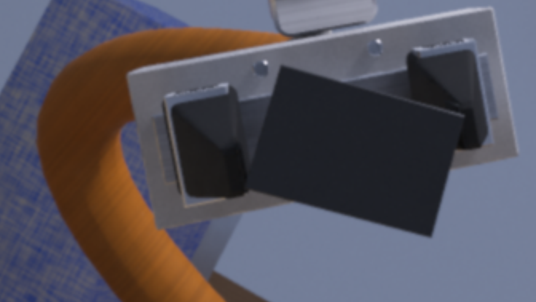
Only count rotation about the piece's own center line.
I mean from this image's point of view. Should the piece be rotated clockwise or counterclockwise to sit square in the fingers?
counterclockwise
